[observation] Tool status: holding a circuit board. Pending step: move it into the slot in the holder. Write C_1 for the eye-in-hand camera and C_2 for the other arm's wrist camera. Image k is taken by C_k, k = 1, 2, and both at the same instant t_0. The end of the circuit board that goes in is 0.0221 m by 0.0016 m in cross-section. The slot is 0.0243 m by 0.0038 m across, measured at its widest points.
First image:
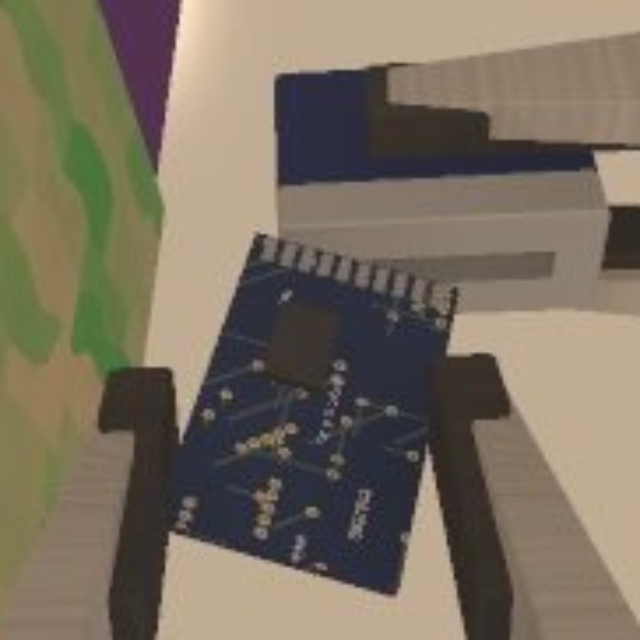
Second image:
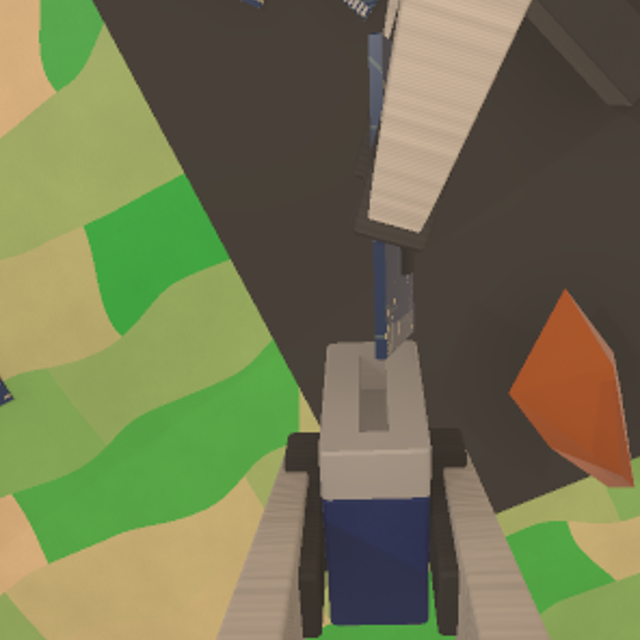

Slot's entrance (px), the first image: (439, 270)
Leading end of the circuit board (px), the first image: (355, 264)
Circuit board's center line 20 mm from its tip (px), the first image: (318, 398)
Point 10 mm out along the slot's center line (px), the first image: (448, 333)
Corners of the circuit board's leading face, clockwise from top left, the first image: (256, 231), (459, 286), (455, 297), (254, 242)
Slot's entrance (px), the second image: (372, 389)
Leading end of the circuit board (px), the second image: (396, 345)
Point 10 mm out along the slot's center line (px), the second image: (371, 322)
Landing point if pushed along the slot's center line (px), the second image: (396, 361)
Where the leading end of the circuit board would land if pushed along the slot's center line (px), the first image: (354, 248)
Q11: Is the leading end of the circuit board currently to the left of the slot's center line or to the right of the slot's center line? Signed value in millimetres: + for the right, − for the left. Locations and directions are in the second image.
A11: 3.5
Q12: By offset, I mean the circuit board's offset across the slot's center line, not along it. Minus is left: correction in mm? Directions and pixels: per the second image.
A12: -3.5 mm
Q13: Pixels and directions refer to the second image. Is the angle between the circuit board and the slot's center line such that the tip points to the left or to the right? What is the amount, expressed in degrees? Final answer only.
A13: 0 deg
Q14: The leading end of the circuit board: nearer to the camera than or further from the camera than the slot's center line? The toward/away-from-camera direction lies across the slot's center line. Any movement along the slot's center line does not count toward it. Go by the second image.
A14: Further
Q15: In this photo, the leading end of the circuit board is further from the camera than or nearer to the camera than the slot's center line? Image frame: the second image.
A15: Further
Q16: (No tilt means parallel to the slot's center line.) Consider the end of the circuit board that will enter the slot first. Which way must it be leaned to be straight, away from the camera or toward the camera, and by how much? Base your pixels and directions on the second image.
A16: Away from the camera, 13°
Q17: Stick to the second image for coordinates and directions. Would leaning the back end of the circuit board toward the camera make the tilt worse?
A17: No
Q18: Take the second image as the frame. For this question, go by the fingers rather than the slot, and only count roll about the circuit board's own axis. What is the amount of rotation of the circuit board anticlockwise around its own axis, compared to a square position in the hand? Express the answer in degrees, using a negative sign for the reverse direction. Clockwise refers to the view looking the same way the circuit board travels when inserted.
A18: -12
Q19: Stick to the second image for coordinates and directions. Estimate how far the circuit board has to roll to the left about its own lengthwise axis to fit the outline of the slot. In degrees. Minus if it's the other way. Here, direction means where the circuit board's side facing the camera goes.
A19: -12
